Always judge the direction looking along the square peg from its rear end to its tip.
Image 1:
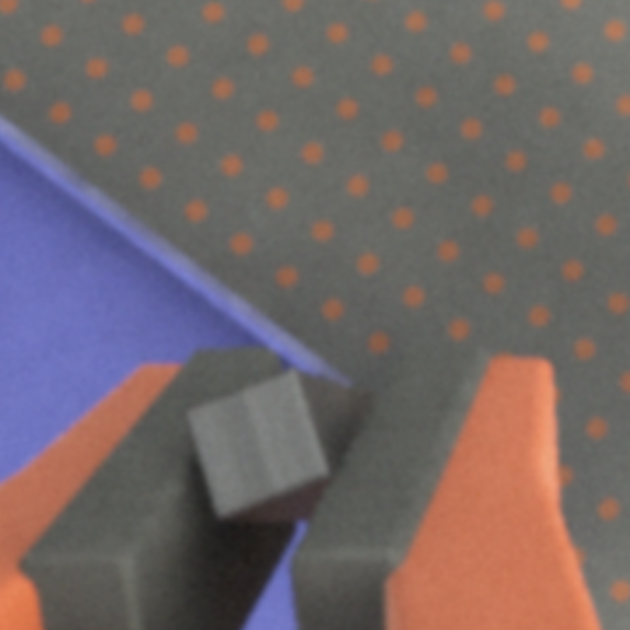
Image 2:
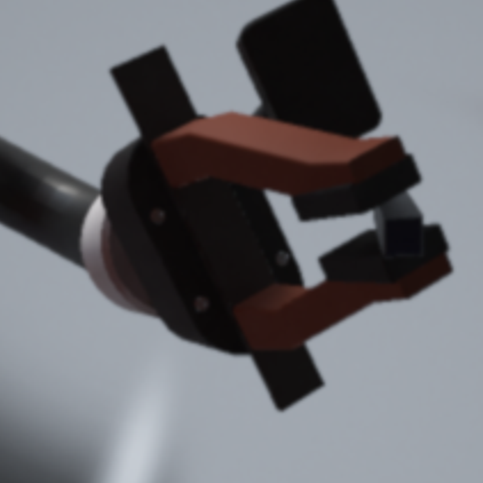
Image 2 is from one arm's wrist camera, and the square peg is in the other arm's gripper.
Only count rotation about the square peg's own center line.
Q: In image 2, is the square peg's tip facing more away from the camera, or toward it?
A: toward
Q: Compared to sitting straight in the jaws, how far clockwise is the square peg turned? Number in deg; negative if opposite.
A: -21
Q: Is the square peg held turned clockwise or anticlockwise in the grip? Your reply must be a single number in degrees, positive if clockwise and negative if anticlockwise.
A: -21
